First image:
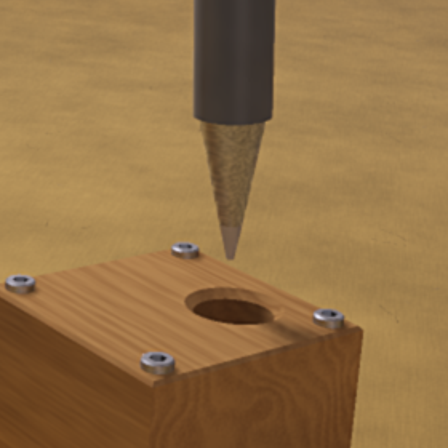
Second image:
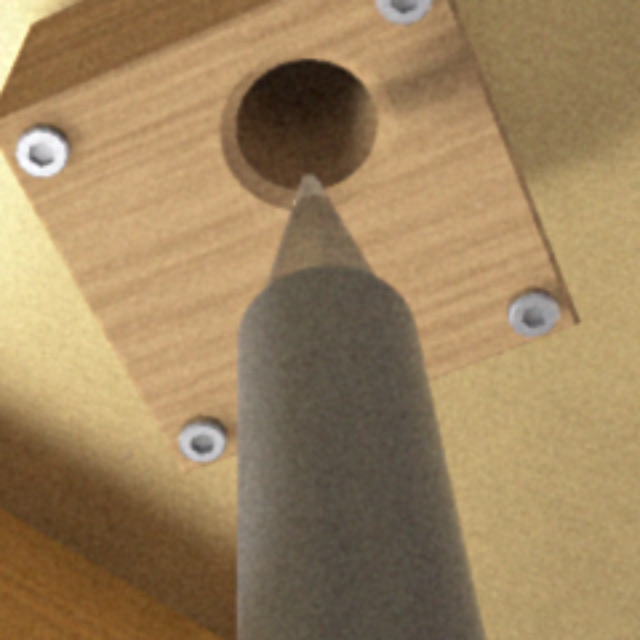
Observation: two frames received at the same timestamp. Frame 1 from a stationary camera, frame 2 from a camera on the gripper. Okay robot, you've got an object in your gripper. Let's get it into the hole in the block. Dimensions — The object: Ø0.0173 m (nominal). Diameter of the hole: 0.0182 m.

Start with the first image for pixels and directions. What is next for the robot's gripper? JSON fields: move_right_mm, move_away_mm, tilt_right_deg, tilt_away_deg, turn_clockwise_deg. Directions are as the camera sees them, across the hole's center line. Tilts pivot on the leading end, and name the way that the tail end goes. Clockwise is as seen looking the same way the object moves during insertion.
{"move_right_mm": 1.8, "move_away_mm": 0.1, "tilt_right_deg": 4, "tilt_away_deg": 0, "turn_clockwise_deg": 0}
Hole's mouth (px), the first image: (234, 305)
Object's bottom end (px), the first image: (230, 258)
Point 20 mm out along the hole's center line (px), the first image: (242, 219)
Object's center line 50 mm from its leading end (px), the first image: (234, 35)
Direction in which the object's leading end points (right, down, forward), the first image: [0.00, 0.97, 0.23]
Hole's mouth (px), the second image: (307, 132)
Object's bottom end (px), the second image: (309, 180)
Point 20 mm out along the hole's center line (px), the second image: (320, 200)
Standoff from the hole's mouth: 11 mm
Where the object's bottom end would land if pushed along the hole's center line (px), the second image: (303, 145)
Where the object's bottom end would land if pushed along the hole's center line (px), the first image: (226, 304)
